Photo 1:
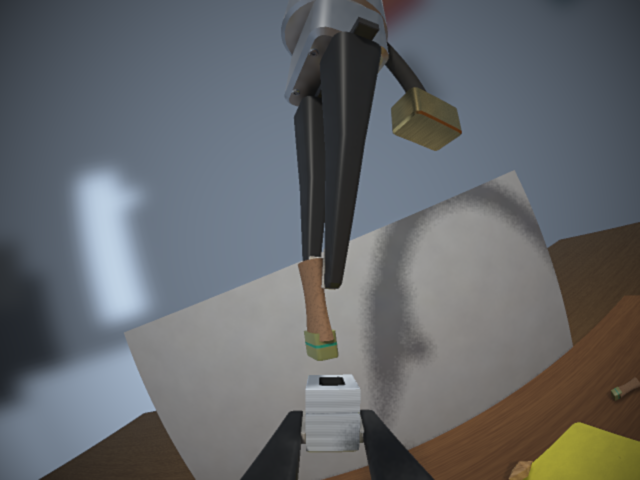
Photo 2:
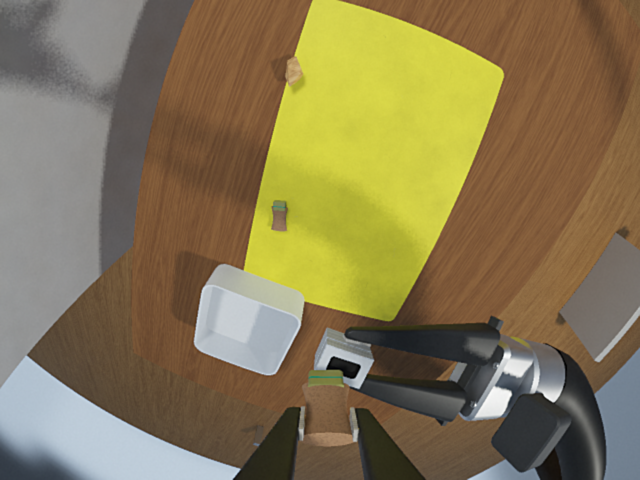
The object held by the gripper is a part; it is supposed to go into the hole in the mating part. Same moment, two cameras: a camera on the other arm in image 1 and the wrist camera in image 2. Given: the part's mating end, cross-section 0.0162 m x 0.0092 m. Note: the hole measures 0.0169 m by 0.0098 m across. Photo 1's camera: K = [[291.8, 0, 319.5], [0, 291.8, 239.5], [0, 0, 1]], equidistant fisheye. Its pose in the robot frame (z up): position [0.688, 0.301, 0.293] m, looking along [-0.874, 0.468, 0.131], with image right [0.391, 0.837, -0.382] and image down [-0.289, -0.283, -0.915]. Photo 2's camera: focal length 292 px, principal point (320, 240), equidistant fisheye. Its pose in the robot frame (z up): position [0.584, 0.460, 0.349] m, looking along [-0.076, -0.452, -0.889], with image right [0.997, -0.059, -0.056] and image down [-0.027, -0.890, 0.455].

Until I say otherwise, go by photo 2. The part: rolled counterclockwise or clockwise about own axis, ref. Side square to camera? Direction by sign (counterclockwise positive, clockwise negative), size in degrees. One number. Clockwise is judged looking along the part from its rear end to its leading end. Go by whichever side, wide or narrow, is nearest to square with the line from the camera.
-4
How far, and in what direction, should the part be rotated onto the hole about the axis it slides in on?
20 degrees clockwise
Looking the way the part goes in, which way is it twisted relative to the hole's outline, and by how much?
Counterclockwise, 20°
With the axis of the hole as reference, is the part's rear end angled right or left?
Right
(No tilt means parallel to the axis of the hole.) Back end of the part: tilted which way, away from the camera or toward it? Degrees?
Away from the camera, 9°
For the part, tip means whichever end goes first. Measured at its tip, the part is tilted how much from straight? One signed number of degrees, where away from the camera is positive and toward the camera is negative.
-9°
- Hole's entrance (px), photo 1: (331, 381)
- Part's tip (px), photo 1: (322, 356)
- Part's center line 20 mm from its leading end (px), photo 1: (316, 309)
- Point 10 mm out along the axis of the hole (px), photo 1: (331, 356)
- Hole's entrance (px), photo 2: (343, 367)
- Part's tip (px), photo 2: (325, 376)
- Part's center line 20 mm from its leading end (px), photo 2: (326, 404)
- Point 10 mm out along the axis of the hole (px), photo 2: (344, 377)
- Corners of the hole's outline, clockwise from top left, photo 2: (331, 355), (362, 365), (354, 380), (324, 370)
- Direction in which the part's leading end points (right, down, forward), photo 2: [-0.01, -0.21, 0.98]
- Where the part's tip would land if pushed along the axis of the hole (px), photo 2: (325, 368)
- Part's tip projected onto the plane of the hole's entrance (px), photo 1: (322, 376)
